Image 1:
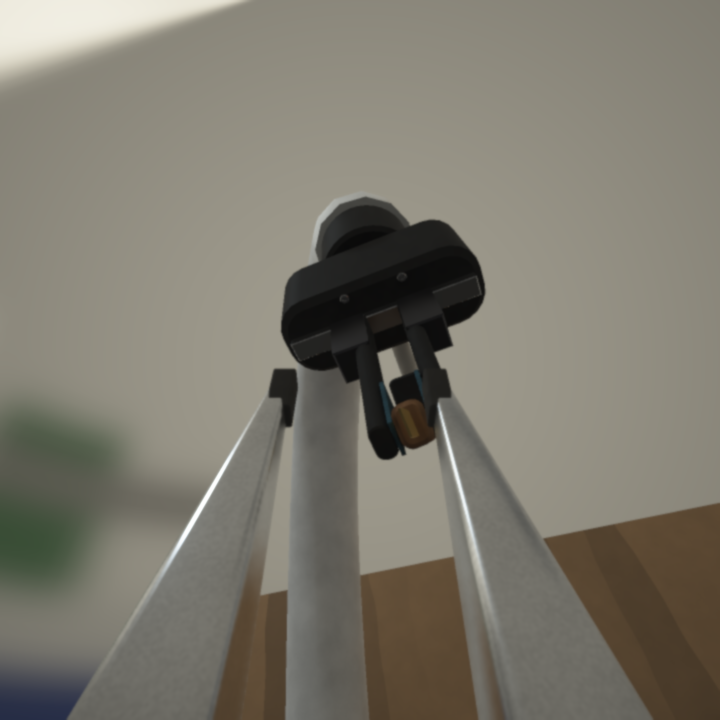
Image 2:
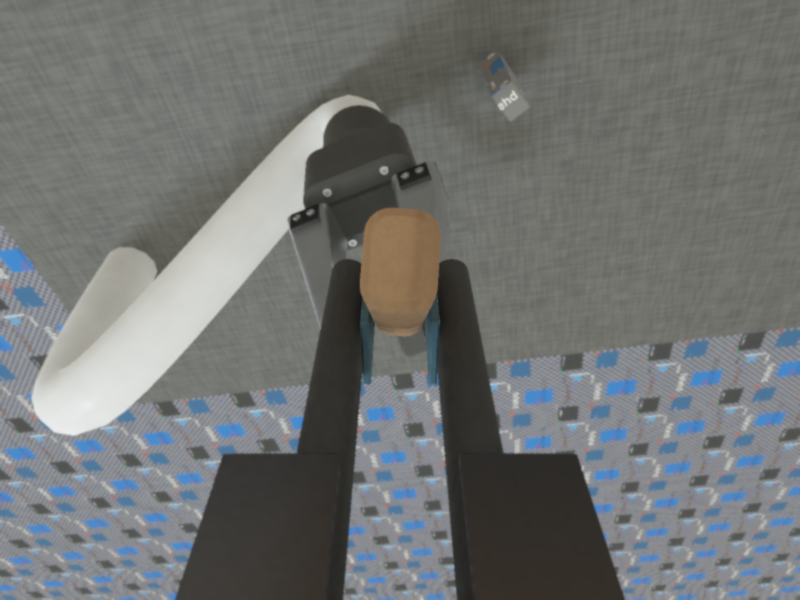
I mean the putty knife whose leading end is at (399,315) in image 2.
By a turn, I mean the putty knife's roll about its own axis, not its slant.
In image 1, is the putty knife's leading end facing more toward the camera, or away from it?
toward

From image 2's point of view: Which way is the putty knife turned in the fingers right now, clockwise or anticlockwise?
clockwise
